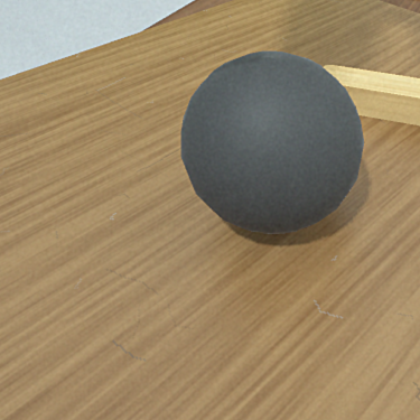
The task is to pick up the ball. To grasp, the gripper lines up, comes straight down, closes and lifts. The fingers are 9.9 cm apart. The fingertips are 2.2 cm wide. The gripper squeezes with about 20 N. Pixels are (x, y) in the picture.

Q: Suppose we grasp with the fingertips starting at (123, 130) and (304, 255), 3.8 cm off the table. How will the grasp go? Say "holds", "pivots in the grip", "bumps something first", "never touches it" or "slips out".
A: slips out
